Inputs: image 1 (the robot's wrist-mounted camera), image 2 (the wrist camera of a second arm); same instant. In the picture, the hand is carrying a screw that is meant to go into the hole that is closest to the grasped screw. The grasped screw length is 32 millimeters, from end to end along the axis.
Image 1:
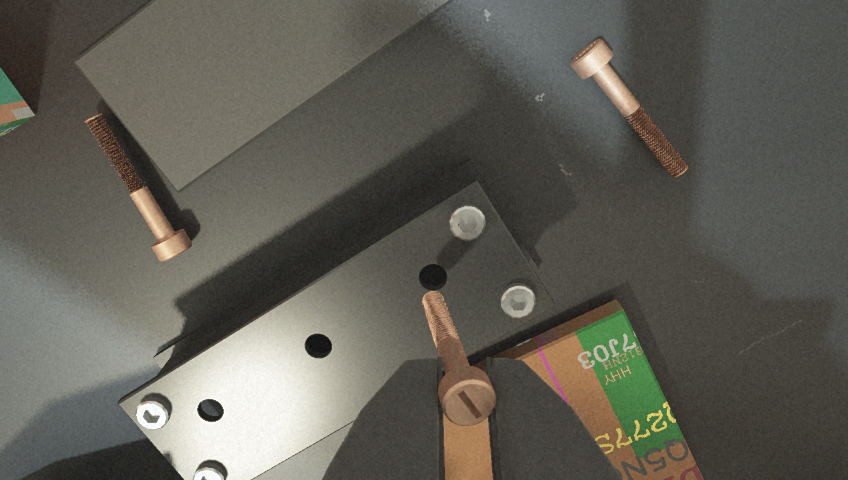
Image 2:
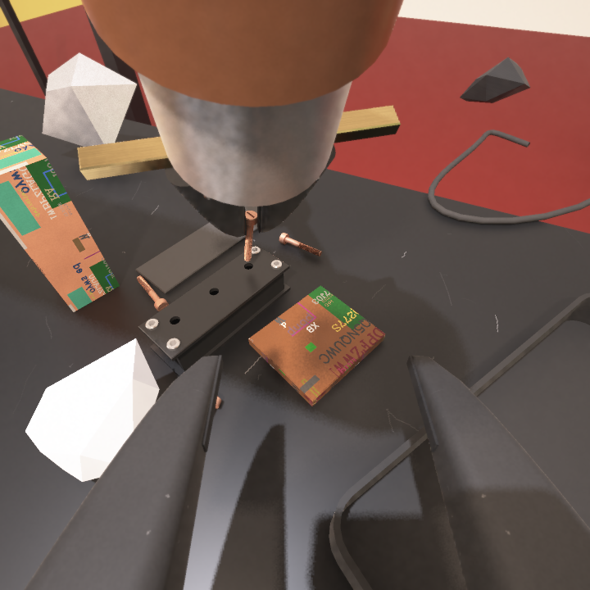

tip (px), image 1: [432, 300]
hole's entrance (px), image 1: [433, 277]
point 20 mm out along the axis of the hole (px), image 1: [434, 320]
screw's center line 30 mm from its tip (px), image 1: [466, 395]
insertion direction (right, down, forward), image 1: [0.00, -0.30, 0.95]
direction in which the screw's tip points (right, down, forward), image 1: [-0.15, -0.37, 0.92]
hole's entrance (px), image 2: [248, 266]
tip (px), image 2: [247, 258]
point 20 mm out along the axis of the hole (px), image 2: [244, 240]
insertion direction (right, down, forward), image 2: [0.01, 0.65, 0.76]
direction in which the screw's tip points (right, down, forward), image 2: [-0.15, 0.61, 0.77]
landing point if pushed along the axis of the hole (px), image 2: [248, 268]
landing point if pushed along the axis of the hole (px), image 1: [432, 285]
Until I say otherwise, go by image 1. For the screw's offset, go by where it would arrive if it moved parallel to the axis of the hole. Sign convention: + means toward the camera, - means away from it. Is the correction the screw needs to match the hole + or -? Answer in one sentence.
The correction is +.
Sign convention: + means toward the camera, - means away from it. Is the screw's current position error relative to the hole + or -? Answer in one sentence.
The error is -.
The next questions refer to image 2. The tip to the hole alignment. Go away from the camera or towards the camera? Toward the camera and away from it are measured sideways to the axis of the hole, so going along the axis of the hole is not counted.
away
